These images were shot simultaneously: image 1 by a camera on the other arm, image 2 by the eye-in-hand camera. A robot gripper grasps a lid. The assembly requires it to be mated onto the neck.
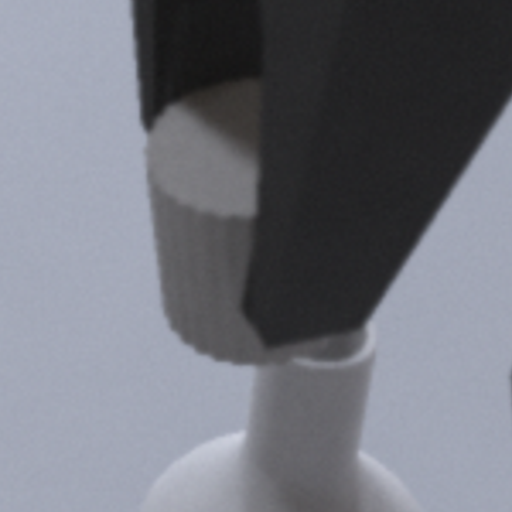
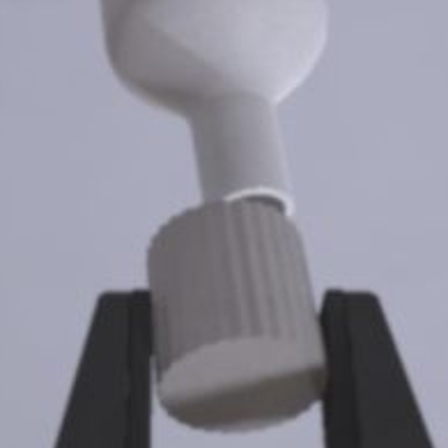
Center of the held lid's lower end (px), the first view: (259, 295)
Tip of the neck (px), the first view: (319, 330)
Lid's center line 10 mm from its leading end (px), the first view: (253, 221)
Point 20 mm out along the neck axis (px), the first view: (343, 176)
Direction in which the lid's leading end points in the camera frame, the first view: [0.12, 0.73, 0.67]
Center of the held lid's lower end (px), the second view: (224, 253)
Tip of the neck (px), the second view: (249, 214)
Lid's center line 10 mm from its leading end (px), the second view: (233, 318)
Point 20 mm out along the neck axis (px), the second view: (274, 346)
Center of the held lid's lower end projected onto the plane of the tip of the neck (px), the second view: (210, 175)
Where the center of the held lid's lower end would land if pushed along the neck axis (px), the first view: (247, 383)

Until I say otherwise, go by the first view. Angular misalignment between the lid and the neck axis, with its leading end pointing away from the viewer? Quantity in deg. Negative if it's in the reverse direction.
8

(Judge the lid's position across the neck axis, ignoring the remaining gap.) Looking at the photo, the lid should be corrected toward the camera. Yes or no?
No

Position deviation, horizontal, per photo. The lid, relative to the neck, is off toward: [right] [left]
Left

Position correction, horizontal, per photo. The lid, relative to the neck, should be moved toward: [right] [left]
Right

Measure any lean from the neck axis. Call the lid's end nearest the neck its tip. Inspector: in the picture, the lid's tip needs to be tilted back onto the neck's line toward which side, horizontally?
Left

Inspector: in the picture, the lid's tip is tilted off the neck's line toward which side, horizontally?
Right

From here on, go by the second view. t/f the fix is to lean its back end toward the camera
false

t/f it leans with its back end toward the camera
true
